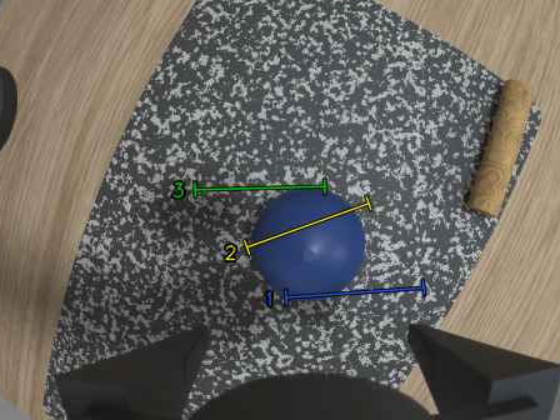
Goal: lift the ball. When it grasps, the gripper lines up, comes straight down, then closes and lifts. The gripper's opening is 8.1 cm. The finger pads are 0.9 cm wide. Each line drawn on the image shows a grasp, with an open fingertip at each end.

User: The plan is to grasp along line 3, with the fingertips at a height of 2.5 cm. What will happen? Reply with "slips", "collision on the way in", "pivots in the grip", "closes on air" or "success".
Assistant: collision on the way in
